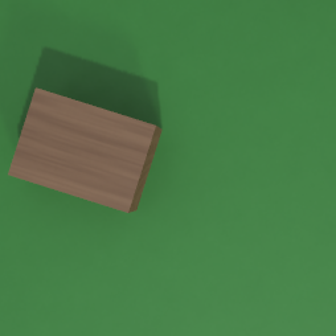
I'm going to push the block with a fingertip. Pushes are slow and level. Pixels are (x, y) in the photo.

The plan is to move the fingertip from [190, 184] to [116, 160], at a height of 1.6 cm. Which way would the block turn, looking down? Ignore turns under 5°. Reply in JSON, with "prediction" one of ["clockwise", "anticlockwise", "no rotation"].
{"prediction": "no rotation"}
